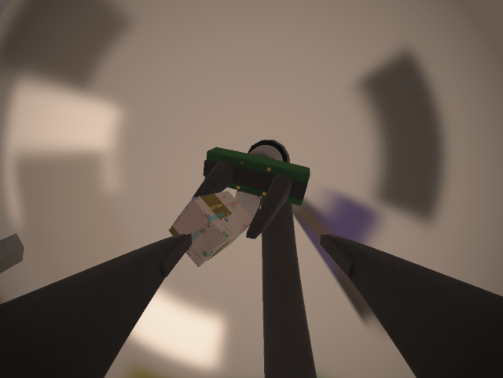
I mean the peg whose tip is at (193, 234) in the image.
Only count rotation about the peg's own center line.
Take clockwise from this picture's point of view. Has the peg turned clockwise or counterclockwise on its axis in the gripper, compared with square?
clockwise
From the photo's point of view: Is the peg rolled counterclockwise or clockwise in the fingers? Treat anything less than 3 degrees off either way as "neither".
clockwise
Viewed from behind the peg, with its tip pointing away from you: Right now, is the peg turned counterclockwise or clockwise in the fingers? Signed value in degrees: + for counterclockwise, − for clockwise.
31
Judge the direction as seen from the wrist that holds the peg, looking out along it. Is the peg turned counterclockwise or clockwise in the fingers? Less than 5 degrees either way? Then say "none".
counterclockwise
